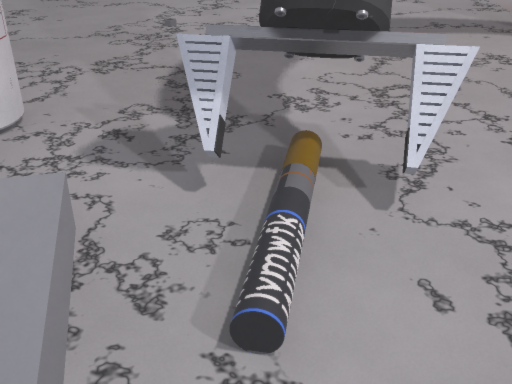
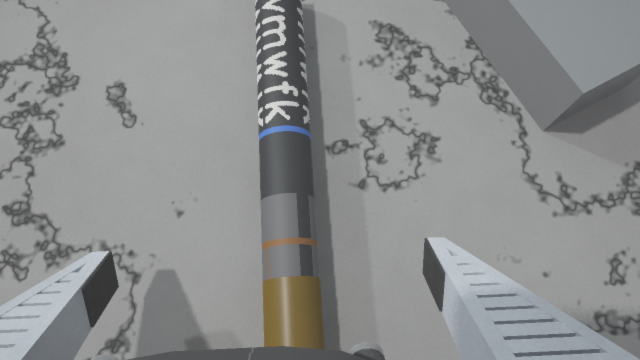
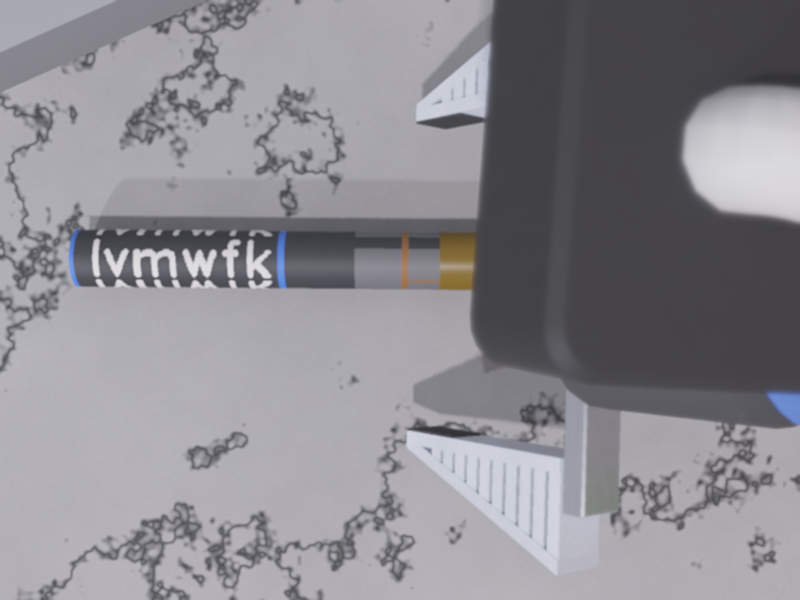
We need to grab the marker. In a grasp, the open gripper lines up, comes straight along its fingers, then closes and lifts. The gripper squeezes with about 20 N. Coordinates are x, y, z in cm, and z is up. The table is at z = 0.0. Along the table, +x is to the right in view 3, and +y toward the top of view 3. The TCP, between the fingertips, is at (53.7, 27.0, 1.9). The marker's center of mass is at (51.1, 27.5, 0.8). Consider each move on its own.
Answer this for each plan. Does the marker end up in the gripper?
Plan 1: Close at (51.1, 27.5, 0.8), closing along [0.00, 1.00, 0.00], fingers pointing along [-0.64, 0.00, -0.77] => Yes.
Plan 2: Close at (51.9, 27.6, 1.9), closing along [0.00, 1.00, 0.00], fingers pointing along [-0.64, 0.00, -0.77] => No.
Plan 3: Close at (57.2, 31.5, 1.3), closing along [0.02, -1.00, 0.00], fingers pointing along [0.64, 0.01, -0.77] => No.
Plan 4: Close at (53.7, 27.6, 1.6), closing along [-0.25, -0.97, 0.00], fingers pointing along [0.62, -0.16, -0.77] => No.
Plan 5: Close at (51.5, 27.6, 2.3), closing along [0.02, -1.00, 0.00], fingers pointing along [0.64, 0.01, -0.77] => No.
